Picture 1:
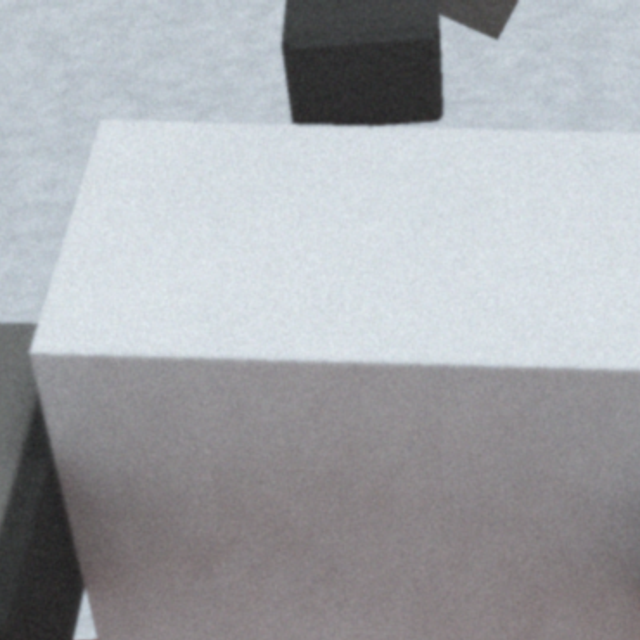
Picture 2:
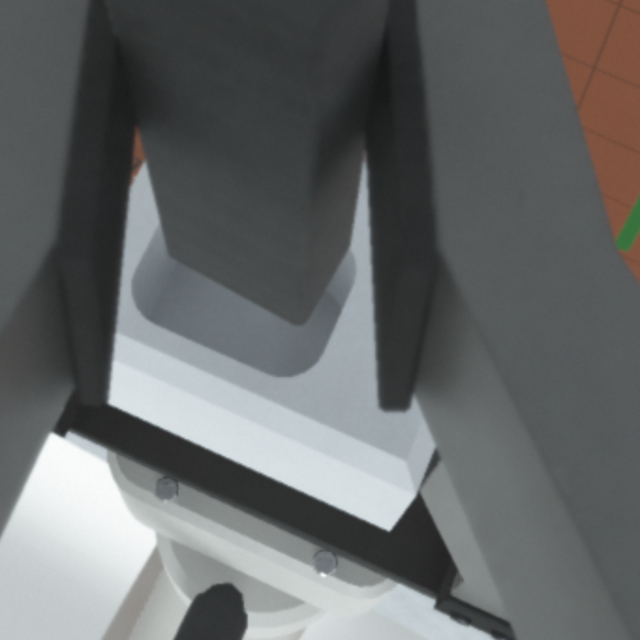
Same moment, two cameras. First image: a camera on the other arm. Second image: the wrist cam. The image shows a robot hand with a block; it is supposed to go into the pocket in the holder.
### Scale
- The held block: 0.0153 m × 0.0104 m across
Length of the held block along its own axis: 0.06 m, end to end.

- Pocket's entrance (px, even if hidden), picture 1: (322, 255)
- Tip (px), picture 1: (364, 85)
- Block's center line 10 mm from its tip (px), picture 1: (364, 32)
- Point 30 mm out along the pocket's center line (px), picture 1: (336, 80)
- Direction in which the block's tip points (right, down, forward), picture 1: [-0.02, 0.76, -0.65]
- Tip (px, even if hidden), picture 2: (259, 248)
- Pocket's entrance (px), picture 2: (244, 277)
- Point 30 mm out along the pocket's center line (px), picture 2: (246, 177)
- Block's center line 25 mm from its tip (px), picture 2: (255, 151)
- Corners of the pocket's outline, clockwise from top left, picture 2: (186, 169), (369, 247), (306, 391), (116, 307)
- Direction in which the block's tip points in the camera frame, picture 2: [0.00, 0.38, 0.92]
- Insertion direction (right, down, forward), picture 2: [-0.03, 0.40, 0.92]
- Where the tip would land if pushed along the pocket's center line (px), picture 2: (256, 315)
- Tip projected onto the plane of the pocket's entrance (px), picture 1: (357, 222)

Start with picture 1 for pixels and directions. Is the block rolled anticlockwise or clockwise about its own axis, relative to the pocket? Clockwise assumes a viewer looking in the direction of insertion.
Clockwise

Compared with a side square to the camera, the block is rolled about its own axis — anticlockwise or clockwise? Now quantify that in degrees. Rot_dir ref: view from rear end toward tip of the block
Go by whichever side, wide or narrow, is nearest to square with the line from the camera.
Clockwise, 5°

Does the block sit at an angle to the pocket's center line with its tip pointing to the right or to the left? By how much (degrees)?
Right, 1°

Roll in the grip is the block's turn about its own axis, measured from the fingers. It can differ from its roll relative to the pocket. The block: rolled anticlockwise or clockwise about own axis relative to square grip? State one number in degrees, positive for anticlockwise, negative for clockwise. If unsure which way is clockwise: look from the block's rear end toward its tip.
-29

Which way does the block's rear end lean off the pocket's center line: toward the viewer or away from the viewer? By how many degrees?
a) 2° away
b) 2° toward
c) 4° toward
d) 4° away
b

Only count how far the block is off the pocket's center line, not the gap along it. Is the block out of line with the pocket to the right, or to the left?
right

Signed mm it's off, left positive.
-3 mm

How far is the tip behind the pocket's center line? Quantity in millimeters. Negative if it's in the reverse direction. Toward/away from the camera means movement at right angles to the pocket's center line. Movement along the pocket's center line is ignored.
-4

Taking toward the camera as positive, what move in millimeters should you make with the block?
-4 mm

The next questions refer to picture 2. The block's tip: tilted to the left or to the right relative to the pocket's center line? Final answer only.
Right

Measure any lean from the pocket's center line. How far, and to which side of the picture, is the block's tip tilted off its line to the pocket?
2° to the right
